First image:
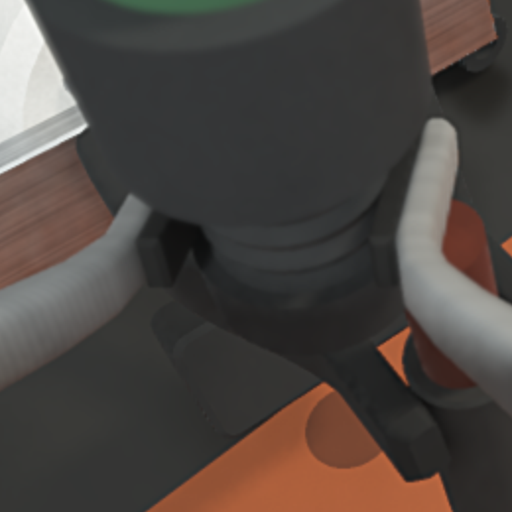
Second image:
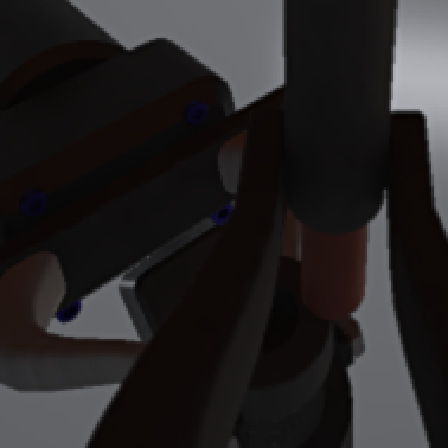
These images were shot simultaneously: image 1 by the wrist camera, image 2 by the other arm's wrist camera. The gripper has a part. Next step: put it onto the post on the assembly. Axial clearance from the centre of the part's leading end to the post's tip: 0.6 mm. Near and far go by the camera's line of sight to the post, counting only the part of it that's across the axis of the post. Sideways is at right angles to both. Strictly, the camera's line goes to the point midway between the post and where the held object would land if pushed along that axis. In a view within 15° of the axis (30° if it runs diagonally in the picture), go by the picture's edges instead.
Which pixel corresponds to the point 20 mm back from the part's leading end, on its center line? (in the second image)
(270, 388)
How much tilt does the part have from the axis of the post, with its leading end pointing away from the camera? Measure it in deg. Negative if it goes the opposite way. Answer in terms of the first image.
1
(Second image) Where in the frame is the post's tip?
(333, 288)
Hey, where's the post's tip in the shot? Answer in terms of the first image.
(434, 238)
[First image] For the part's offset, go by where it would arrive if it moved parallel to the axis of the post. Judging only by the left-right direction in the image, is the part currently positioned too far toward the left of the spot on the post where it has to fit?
Yes
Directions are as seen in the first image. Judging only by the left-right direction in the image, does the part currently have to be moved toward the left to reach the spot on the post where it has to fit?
No
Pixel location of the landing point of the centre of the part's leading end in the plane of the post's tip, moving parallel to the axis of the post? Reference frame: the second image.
(263, 314)
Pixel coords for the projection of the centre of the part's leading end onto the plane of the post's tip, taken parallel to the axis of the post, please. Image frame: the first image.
(322, 266)
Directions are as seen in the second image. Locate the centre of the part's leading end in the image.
(263, 316)
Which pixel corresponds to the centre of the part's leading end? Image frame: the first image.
(321, 263)
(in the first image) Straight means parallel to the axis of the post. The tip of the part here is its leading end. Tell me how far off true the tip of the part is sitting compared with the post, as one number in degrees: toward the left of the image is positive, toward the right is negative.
3°
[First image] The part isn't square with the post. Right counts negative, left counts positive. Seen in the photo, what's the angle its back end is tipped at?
-3°
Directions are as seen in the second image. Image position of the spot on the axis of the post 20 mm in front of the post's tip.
(331, 364)
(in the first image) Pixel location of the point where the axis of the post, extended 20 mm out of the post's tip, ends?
(399, 102)
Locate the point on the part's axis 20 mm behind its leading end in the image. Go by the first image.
(278, 129)
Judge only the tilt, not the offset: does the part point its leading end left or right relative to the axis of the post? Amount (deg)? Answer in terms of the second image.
2° left
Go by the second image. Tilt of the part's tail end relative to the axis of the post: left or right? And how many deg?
2° right
